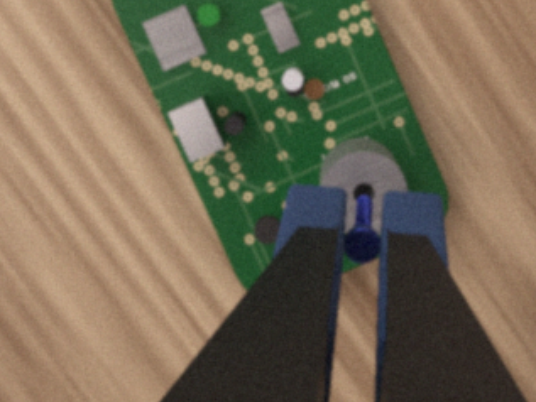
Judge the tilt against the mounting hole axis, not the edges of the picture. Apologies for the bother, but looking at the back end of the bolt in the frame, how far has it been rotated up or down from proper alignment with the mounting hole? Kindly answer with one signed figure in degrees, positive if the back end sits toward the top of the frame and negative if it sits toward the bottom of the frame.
-2°
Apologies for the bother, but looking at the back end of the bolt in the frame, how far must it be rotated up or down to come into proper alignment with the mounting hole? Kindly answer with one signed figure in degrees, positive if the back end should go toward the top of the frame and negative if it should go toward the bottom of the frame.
+2°
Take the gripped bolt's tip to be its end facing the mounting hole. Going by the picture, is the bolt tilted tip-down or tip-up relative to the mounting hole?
tip-up
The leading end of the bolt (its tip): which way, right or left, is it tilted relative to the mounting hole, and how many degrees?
Right, 4°
